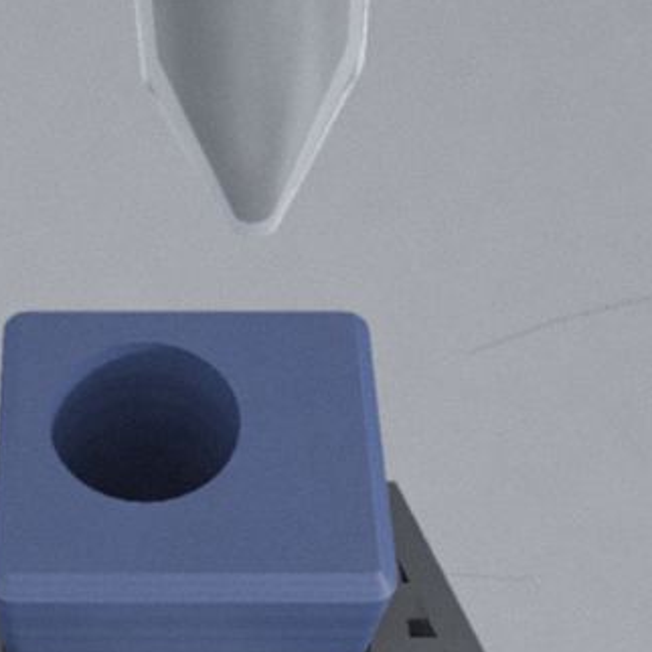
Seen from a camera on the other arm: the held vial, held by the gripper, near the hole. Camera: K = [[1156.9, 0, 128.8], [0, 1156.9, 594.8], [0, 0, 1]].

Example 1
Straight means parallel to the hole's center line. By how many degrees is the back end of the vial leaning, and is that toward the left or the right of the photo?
6°, toward the left.
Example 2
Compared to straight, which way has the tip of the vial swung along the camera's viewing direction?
Toward the camera
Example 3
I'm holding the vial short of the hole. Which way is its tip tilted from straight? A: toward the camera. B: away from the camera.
A
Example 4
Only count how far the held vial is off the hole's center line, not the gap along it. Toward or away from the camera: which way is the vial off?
Toward the camera
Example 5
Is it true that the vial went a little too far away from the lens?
No
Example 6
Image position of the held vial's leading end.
x=253, y=222
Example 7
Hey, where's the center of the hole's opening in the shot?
x=144, y=419
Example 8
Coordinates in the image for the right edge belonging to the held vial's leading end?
x=278, y=221
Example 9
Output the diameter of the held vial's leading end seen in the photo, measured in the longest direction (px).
49 px
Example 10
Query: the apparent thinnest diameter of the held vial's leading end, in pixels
31 px
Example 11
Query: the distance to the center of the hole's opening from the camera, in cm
8.7 cm
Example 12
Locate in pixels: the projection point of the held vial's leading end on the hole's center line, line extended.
x=150, y=164
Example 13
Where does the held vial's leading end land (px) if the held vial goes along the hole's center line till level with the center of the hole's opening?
x=220, y=467
